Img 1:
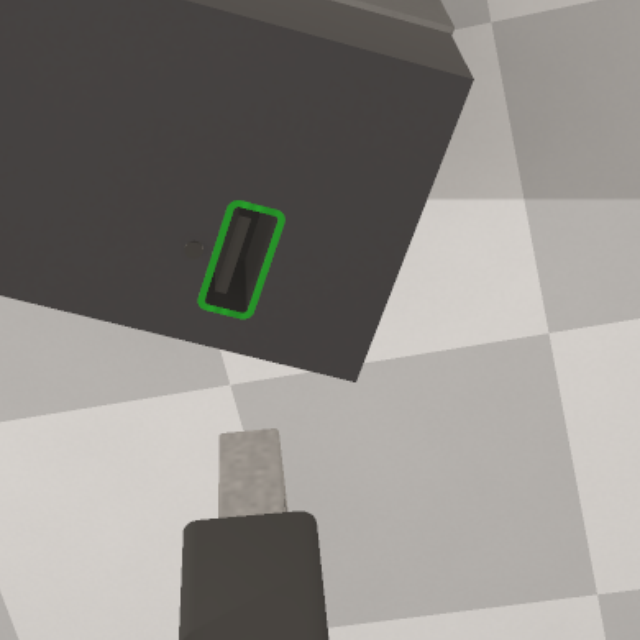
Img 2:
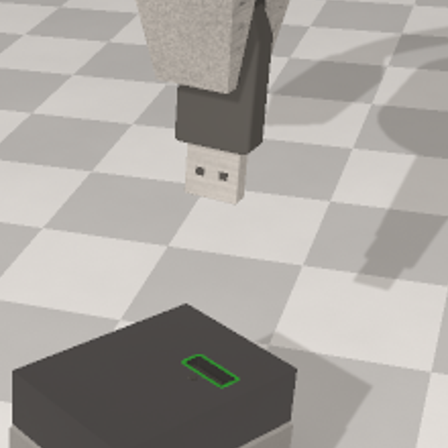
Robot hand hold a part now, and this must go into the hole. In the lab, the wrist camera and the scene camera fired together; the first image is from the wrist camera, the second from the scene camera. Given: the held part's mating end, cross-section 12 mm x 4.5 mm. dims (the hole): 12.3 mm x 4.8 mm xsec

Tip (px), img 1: (256, 493)
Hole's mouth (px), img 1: (240, 260)
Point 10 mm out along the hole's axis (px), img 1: (242, 308)
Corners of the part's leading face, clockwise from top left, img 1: (218, 431), (278, 426), (292, 552), (235, 557)
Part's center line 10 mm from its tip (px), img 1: (259, 587)
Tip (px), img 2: (213, 195)
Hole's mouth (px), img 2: (210, 370)
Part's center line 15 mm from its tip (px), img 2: (219, 128)
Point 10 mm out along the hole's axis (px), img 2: (213, 332)
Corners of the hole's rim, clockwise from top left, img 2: (184, 362), (199, 355), (236, 379), (221, 386)
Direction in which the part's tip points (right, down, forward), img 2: [-0.05, 0.90, 0.44]
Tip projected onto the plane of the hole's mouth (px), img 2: (200, 365)
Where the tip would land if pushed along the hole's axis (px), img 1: (246, 236)
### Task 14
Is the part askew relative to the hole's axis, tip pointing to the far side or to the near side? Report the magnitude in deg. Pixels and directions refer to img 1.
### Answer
0 degrees
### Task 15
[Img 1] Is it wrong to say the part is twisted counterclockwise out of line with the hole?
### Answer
No
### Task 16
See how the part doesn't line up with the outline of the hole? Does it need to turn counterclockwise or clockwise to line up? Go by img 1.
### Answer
clockwise
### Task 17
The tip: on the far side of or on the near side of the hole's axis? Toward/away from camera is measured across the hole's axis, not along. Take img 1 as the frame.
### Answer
Near side
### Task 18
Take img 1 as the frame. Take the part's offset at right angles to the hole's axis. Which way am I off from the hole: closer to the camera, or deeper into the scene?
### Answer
Closer to the camera.
